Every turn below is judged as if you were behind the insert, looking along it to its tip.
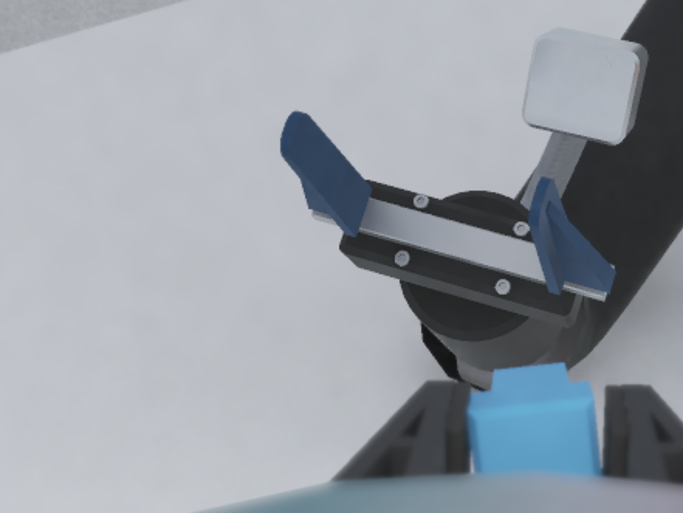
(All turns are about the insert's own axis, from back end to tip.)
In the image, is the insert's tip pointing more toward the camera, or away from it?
Away
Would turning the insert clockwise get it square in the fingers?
Yes
